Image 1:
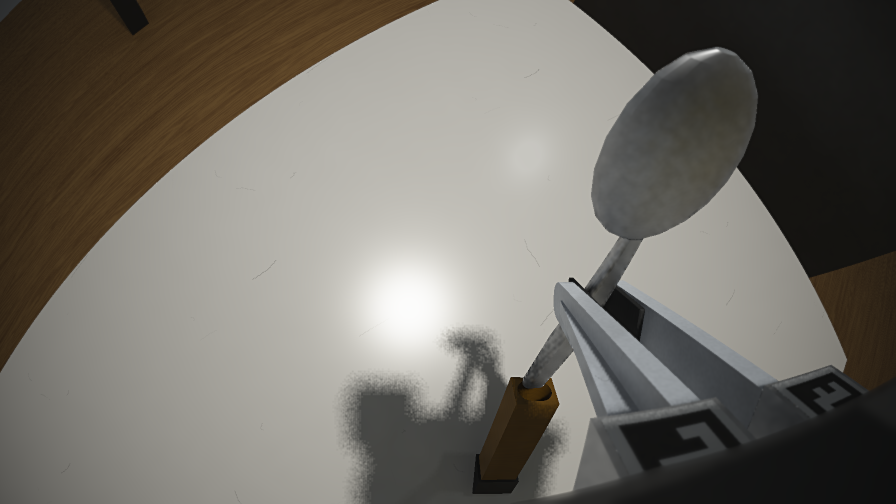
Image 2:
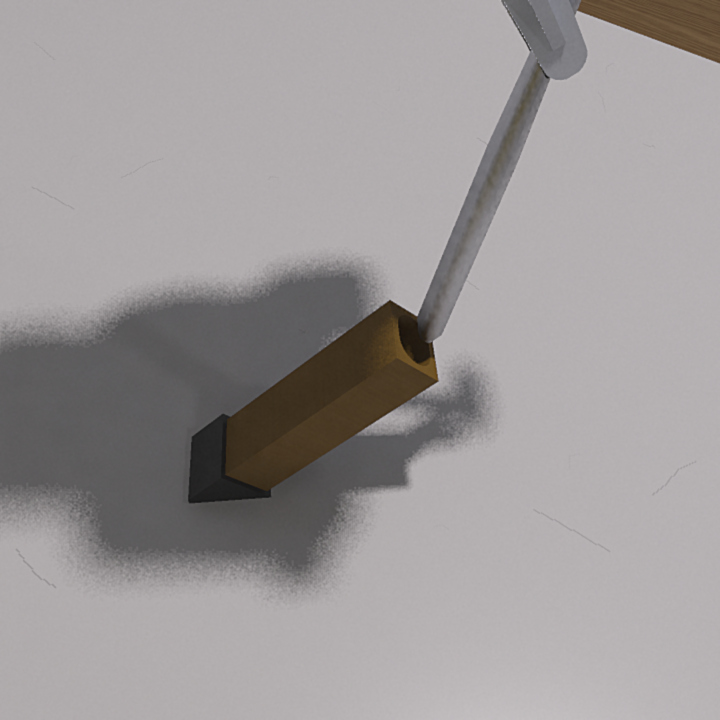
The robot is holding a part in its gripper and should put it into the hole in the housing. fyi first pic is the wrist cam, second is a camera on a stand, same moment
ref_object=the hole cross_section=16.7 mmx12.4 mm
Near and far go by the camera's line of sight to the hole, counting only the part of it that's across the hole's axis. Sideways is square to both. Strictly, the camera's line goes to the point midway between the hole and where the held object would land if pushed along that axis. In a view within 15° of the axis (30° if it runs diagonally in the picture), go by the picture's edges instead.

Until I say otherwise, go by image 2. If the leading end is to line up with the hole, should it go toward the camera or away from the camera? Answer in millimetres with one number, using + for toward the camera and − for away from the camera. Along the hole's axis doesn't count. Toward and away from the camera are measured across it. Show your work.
Image 2: leading end at [425, 334], hole at [414, 340]
Image 1: leading end at [532, 383], hole at [534, 390]
Let g be the gap along the axis, d the offset away from image 2's camera, and s the offset downward in image 2
s ≈ 0.5 mm
In image 2 it looks 3.4 mm out along the axis: 0.87 g + 0.49 d = 3.4
In image 1 it looks -2.6 mm across the axis (right is positive): -0.97 d + 0.25 s = -2.6
Solving: g = 2.3 mm, d = 2.8 mm
=> 2.8
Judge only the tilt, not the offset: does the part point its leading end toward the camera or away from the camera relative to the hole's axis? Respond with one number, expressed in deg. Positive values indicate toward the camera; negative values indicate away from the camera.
-13
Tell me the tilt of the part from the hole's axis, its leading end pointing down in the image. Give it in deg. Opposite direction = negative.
26
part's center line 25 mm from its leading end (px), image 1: [543, 368]
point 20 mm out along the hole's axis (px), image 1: [548, 360]
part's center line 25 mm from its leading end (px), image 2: [455, 263]
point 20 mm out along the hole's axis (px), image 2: [468, 302]
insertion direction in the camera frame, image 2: [-0.69, 0.48, 0.54]
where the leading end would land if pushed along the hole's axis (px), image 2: [419, 339]
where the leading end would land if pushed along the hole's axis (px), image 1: [530, 386]
